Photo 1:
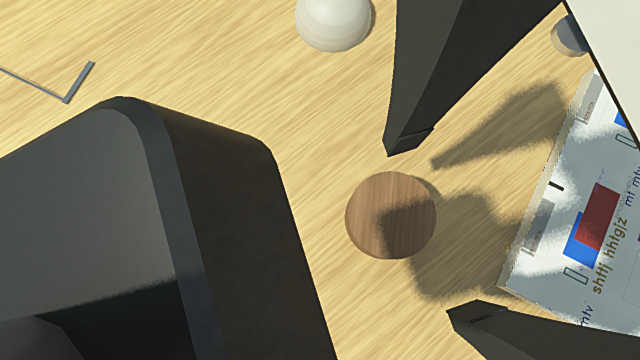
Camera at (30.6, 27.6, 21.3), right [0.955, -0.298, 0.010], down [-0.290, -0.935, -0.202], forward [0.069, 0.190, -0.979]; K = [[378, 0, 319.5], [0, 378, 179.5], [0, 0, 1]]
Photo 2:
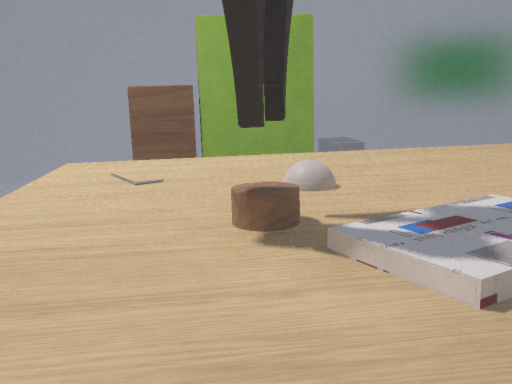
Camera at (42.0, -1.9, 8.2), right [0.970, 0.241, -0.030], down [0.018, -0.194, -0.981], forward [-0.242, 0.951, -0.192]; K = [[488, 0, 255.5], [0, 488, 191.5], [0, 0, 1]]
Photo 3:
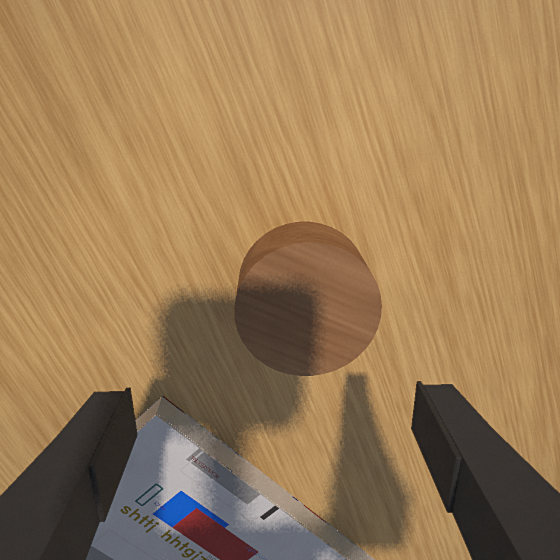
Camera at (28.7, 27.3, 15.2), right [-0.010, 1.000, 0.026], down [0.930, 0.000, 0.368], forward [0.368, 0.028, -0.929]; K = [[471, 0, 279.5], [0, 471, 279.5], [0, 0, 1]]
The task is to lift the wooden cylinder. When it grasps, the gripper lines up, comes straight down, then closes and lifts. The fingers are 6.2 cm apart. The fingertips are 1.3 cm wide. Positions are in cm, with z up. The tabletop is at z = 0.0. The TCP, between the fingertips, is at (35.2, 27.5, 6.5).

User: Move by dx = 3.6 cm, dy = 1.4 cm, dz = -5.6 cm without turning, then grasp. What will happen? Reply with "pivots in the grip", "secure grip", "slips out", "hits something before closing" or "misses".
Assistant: misses
